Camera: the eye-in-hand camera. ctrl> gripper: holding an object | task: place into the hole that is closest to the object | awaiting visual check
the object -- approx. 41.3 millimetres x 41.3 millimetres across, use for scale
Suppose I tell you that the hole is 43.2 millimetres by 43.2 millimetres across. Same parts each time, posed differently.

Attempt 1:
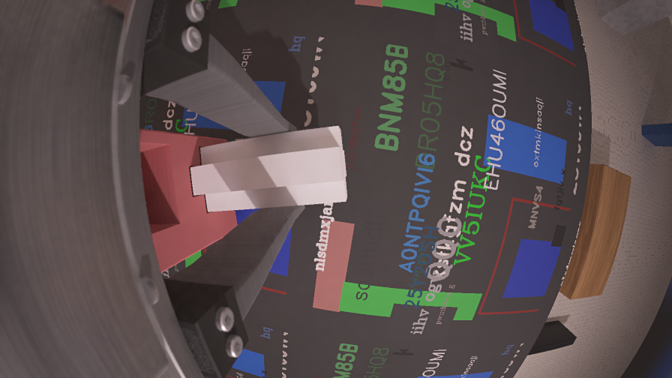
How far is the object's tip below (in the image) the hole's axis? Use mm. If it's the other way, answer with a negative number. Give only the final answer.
0

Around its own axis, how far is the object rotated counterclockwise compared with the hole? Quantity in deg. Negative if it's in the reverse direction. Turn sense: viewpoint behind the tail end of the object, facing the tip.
0

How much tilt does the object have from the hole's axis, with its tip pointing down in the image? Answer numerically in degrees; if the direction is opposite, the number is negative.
0

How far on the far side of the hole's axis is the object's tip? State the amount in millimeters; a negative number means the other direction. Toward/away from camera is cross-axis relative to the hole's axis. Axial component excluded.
0

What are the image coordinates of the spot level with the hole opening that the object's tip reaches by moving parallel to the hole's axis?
(210,178)

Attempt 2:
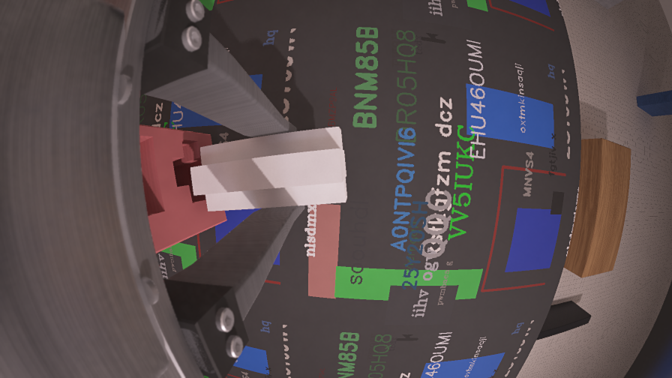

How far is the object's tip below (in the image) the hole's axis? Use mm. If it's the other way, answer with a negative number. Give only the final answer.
8

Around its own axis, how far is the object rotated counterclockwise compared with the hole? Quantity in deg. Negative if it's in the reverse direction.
1

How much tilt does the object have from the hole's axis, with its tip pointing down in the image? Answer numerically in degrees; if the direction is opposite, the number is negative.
-6

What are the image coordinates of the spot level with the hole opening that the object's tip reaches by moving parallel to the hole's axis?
(196,181)
